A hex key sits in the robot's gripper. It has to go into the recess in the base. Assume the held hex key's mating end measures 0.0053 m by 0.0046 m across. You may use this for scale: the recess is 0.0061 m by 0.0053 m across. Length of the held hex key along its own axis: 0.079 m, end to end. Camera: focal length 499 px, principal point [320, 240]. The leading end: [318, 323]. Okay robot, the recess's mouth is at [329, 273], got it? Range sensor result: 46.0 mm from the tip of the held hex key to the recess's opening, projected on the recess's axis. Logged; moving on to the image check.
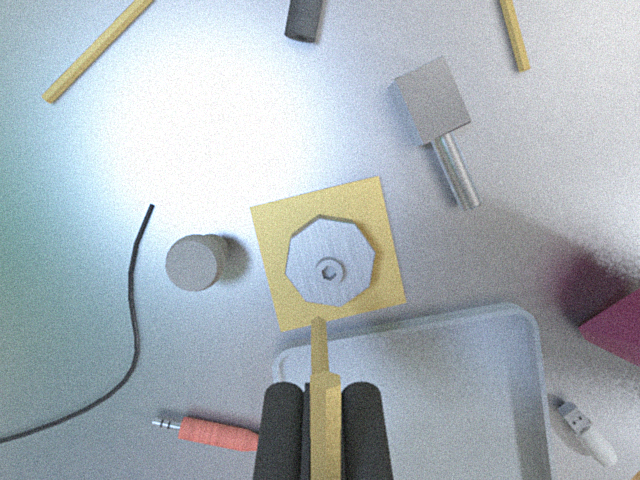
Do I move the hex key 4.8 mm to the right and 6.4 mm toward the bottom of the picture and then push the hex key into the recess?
No. That move goes the wrong way. Tilt the hex key's rear end 8° toward the top of the picture, pivoting on its leading end. Roll it 13° anticlockwise, as seen from its rear end. Move the hex key 4.8 mm to the right and 6.4 mm toward the top of the picture. Then slide it straight in.
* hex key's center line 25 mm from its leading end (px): [319, 364]
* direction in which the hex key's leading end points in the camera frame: [-0.02, -0.27, 0.96]
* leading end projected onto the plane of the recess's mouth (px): [317, 288]
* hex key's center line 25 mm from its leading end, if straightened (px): [319, 352]
